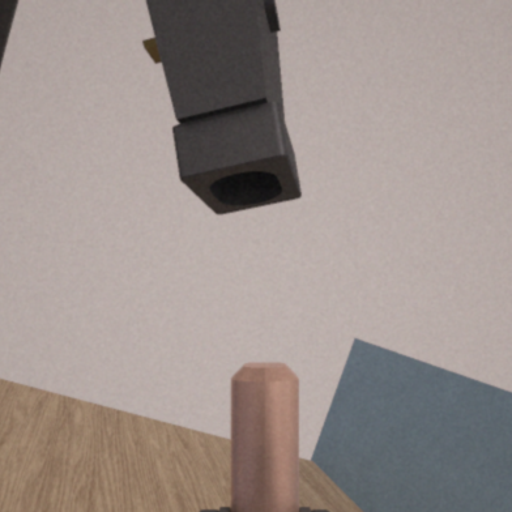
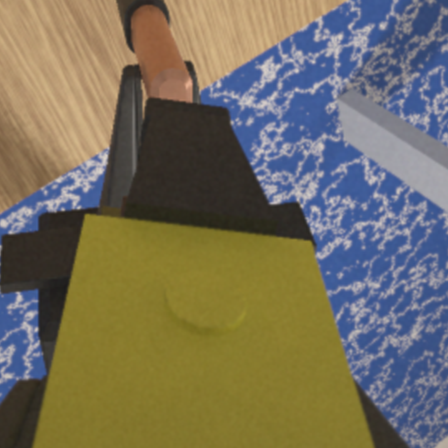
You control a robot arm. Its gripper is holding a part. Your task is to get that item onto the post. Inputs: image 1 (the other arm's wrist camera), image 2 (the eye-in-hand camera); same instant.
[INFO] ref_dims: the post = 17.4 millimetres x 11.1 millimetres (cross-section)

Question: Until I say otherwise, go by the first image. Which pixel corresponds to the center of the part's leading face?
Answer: (247, 190)
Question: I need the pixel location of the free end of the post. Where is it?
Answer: (264, 364)
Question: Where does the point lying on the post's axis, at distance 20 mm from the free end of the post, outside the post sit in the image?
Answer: (265, 246)
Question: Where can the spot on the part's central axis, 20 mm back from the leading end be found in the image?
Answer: (230, 83)
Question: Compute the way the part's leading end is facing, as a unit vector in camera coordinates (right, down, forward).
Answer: [0.16, 0.98, -0.08]
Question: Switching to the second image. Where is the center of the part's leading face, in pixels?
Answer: (180, 151)
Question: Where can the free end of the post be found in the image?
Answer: (172, 102)
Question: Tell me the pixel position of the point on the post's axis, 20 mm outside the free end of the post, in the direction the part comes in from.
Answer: (186, 140)
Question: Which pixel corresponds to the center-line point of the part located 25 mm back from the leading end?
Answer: (180, 217)
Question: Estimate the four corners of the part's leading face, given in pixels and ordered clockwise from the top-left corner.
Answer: (146, 95), (230, 107), (211, 203), (132, 193)
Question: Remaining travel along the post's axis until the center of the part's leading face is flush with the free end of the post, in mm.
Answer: 30.8 mm
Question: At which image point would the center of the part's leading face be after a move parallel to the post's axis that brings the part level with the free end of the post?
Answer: (160, 89)
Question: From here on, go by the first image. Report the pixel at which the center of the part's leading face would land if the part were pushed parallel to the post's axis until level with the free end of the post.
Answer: (246, 363)
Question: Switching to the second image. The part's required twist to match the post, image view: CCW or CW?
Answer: CCW
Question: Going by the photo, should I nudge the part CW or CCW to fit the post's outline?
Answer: Nudge it 9° CCW.
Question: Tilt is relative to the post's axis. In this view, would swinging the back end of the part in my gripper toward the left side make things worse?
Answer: Yes
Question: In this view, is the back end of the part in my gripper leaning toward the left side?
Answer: Yes
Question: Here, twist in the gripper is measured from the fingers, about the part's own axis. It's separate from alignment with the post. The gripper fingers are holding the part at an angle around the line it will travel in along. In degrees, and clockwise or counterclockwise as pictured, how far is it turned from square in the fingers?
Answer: 9 degrees, clockwise
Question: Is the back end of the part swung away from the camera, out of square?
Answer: No
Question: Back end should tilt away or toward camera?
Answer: away
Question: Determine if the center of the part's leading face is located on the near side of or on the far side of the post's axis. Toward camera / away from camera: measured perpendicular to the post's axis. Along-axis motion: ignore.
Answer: near side
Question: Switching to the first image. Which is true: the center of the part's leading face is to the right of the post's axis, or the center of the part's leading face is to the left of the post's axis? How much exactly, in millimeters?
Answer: 3.1 mm left
